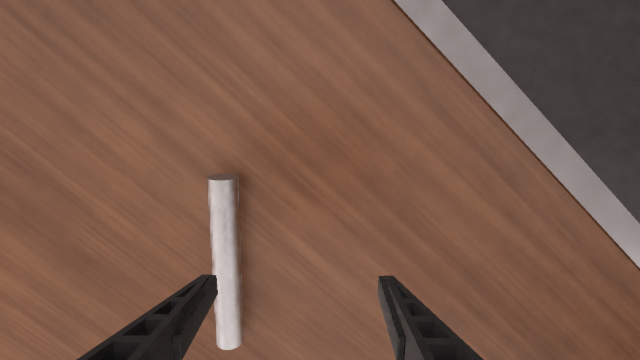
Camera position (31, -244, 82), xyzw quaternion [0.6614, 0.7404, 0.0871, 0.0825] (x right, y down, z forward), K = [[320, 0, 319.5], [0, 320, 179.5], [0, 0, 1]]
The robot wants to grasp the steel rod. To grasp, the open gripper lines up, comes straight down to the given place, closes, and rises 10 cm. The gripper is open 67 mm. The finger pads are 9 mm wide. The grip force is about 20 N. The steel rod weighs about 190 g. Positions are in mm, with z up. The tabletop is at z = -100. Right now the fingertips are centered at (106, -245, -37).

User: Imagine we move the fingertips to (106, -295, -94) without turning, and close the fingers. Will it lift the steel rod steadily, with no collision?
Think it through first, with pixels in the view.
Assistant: Open fingertips: (162, 223) and (276, 223)
Their height above the table: 6 mm
Way in: clear.
The fingers overlap it by 11 mm from their tips.
Width at the pads: 16 mm
Once gripped, the pads press on it head-on.
Weight: about 190 g
Center of mass: (226, 263), 25 mm horizontally from the middle of where it's gripped
The pads can hold that.
Answer: Yes.
